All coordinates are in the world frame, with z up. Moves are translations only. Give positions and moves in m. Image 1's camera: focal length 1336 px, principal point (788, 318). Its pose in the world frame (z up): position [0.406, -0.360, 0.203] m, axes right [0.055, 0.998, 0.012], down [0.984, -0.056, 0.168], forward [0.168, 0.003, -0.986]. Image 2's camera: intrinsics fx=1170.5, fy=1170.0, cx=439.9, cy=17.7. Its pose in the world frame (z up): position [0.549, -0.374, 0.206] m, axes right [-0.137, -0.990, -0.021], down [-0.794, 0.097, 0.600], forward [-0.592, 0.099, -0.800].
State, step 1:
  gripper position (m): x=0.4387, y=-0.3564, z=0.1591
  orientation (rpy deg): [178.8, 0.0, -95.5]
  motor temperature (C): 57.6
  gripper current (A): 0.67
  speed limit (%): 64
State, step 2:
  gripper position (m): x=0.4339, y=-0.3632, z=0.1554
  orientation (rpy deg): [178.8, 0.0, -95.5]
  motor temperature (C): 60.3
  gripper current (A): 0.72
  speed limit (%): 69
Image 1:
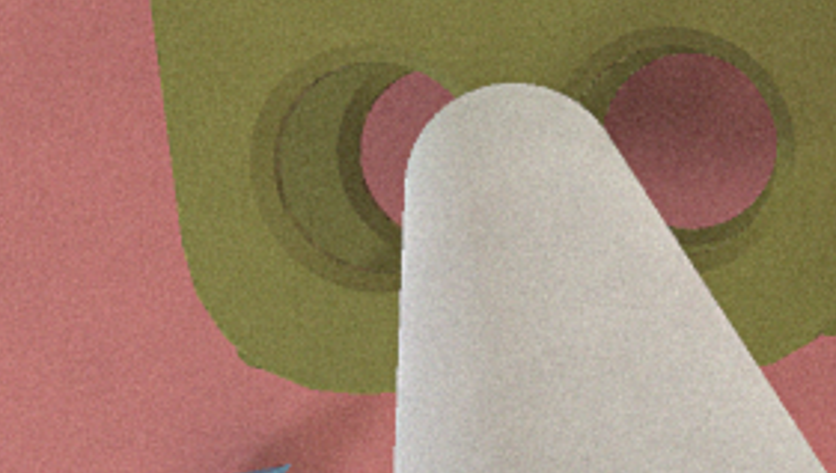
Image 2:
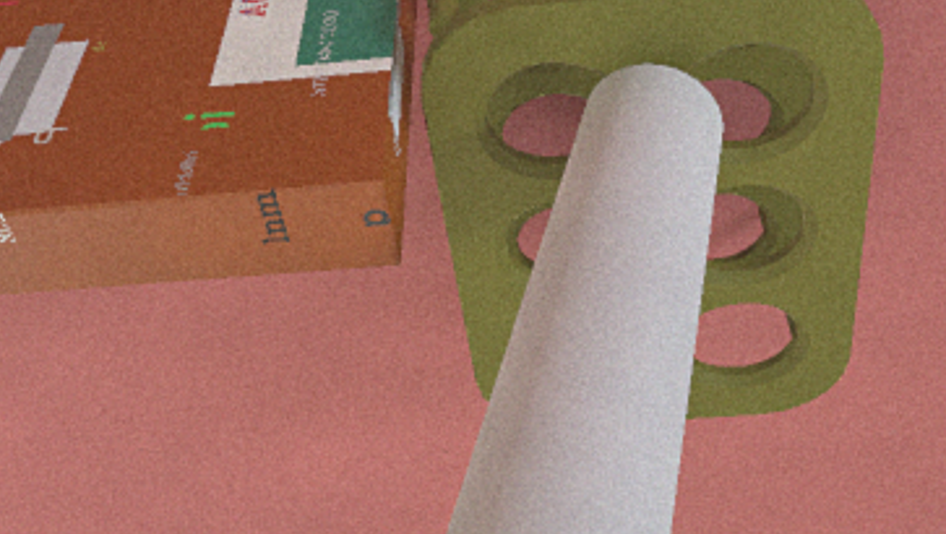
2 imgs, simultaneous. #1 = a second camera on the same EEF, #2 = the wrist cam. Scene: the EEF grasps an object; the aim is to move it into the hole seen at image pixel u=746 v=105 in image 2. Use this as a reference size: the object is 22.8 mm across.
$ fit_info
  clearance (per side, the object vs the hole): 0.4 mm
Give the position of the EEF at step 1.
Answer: x=0.4387, y=-0.3564, z=0.1591
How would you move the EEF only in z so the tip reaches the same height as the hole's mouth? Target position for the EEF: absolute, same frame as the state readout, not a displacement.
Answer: x=0.4339, y=-0.3632, z=0.1509
